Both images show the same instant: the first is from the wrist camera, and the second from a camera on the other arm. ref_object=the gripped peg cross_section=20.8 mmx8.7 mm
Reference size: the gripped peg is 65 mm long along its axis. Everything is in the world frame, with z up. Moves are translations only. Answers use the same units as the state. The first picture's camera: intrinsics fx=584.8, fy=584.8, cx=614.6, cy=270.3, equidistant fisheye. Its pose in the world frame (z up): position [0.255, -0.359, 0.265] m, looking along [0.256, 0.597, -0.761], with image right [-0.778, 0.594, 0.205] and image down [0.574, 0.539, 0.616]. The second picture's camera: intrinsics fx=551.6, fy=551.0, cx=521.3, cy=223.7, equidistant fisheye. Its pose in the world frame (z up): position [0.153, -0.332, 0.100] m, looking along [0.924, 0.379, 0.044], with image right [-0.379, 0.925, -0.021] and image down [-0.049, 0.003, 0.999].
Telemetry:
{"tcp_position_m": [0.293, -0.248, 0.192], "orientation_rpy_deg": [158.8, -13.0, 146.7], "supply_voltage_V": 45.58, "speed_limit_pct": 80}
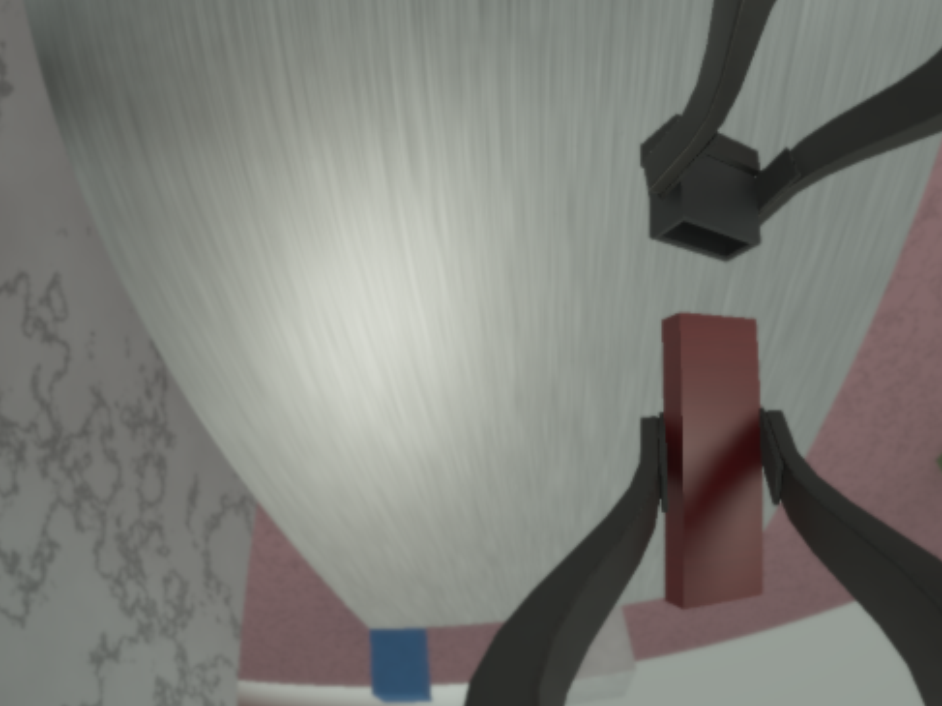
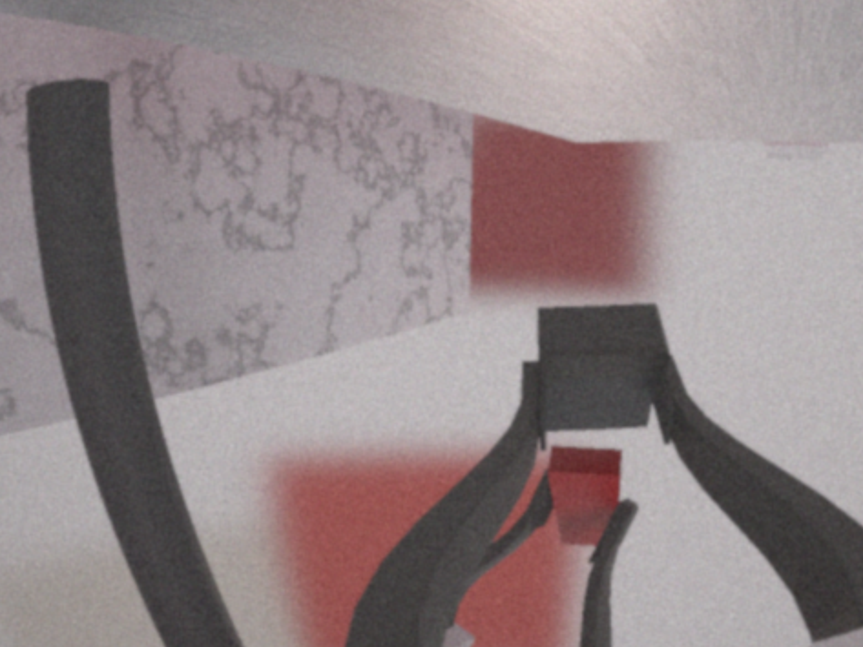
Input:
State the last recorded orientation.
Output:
[158.8, -13.0, 146.7]

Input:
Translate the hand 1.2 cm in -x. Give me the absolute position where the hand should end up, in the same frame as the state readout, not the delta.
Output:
[0.281, -0.248, 0.192]
